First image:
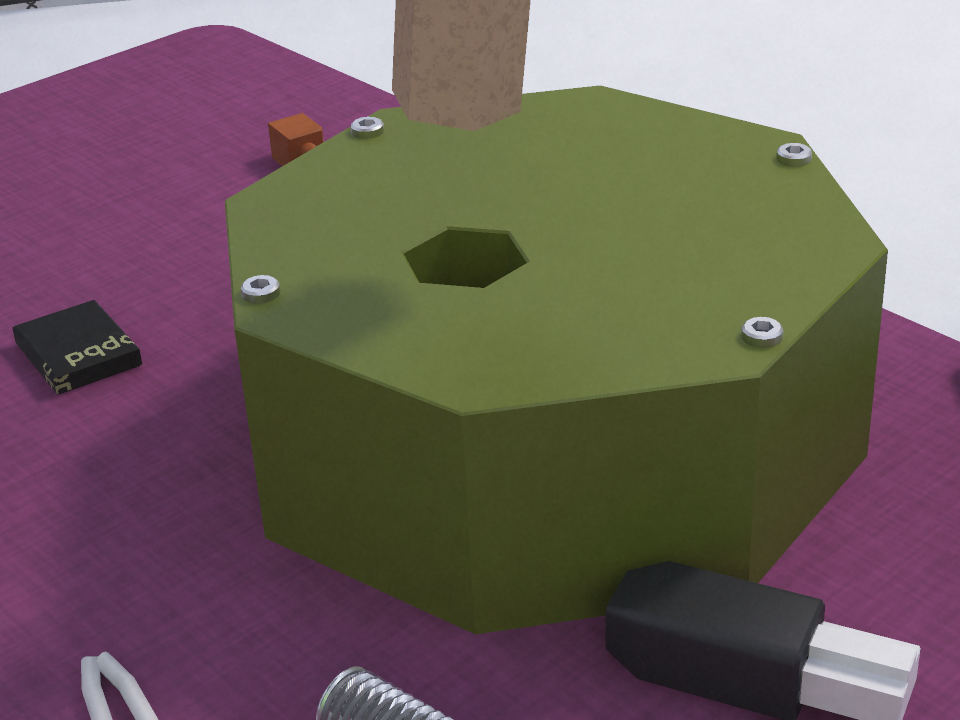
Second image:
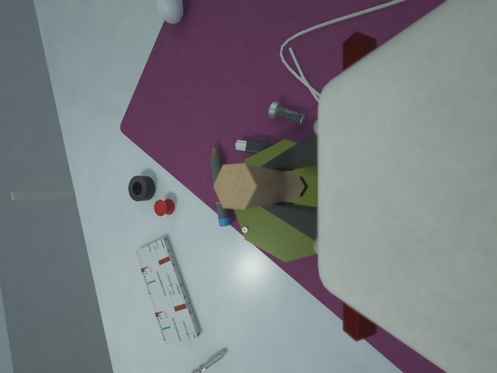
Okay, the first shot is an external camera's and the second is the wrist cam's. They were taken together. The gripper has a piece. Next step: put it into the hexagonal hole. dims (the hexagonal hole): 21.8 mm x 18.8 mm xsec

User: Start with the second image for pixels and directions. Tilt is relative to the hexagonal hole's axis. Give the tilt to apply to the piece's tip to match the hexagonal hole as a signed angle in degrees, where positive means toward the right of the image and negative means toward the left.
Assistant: -7°
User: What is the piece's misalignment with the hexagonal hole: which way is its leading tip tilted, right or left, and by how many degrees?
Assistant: Right, 7 degrees
